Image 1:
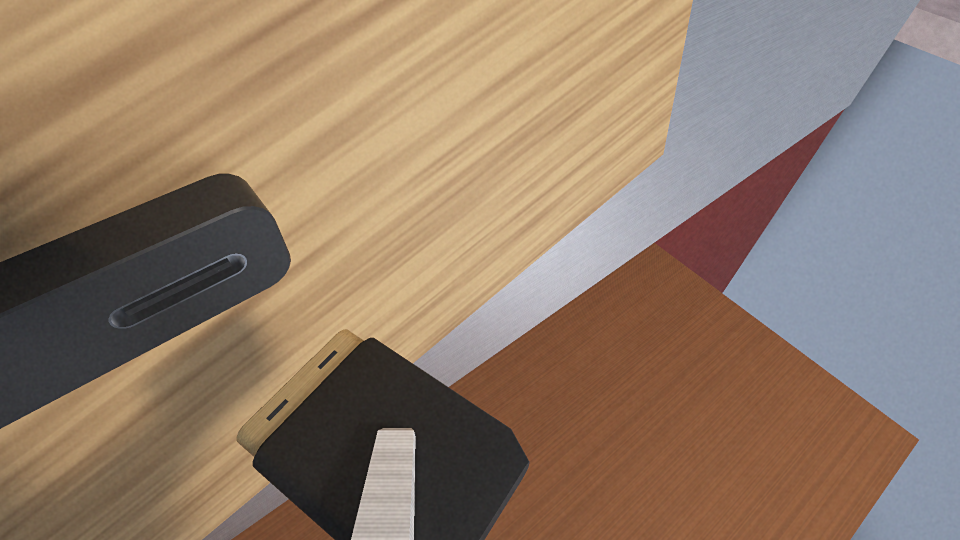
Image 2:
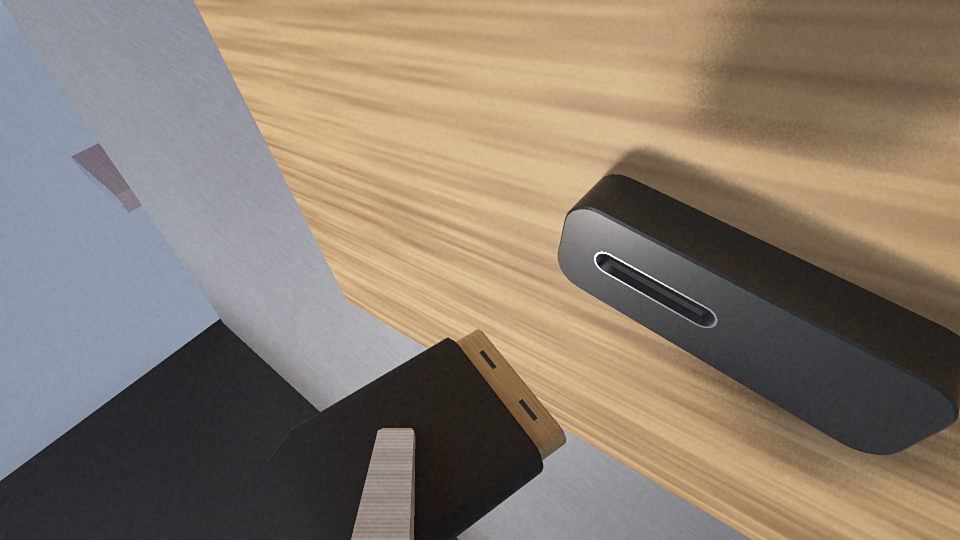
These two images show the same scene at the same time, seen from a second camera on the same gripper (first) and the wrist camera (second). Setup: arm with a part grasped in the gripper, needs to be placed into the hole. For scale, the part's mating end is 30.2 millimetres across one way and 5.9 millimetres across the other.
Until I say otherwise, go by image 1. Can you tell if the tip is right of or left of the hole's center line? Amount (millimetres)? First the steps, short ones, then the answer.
Tip at (296, 382), hole at (181, 289)
Gap along the axis ≈ 39.0 mm
Pushed straight in, it lands at (224, 266)
Its miss has a component of 48.4 px right
Scale that way ≈ 4.65 px/mm
Offset = 48.4 / 4.65 = 10.4 mm
So: right, 10.4 mm

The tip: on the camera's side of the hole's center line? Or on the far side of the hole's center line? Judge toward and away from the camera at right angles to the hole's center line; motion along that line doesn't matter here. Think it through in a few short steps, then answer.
Image 1: tip at (296, 382), hole at (181, 289)
Image 2: tip at (518, 382), hole at (652, 288)
Let g be the gap along the axis, d the offset away from image 1's camera, and s the offset to the right in image 1
s ≈ 10.4 mm
In image 1 it looks 26.3 mm out along the axis: 0.7 g + 0.71 d - 0.04 s = 26.3
In image 2 it looks 31.0 mm out along the axis: 0.76 g - 0.65 d + 0.05 s = 31.0
Solving: g = 39.2 mm, d = -1.0 mm
So: camera's side

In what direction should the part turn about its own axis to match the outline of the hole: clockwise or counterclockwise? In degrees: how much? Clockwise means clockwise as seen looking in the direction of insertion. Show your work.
Across its tip, its midline runs from (238, 440) to (347, 332)
Matched to the hole, that would run from (237, 440) to (347, 332)
So it's rolled about 0°
So: 0°

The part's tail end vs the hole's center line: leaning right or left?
right

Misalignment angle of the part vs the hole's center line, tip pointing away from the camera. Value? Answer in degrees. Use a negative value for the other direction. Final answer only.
1
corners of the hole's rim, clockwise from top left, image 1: (106, 315), (238, 251), (247, 267), (121, 330)
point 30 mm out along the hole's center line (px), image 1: (231, 381)
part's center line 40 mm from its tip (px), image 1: (452, 500)
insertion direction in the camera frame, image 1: [-0.63, -0.61, 0.48]
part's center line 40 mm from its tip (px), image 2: (340, 500)
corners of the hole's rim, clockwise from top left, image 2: (599, 249), (718, 315), (708, 329), (594, 265)
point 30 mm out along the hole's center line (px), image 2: (585, 379)
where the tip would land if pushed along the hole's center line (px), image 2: (612, 268)

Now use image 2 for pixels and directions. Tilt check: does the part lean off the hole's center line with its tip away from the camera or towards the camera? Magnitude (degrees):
towards, 4°

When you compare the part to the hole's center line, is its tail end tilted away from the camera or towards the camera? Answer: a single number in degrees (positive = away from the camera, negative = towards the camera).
4
